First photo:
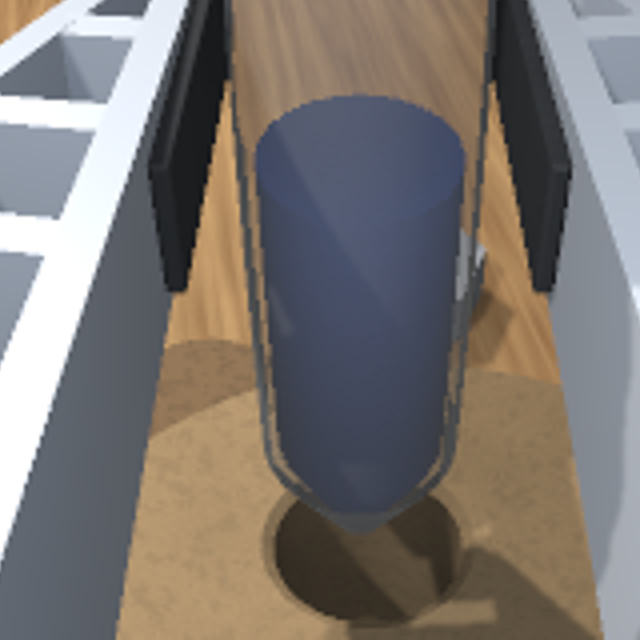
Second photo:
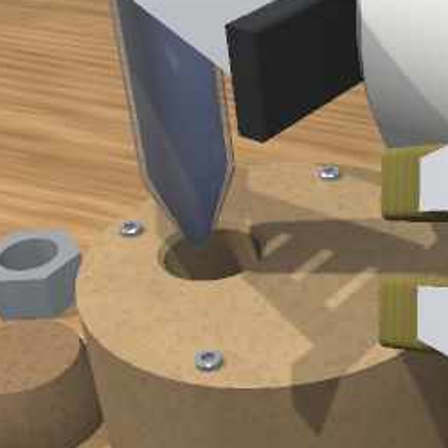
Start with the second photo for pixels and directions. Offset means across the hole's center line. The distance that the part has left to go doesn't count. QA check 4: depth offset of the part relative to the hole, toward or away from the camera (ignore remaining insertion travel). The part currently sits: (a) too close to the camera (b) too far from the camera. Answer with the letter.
b
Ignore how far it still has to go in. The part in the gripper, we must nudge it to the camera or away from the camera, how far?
To the camera, 1.8 mm.
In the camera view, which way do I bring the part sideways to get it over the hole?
To the right
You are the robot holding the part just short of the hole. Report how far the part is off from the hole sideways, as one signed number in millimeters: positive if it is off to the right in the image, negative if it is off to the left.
-3.2 mm
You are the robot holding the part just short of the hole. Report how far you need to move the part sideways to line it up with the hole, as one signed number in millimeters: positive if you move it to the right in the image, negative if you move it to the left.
+3.2 mm
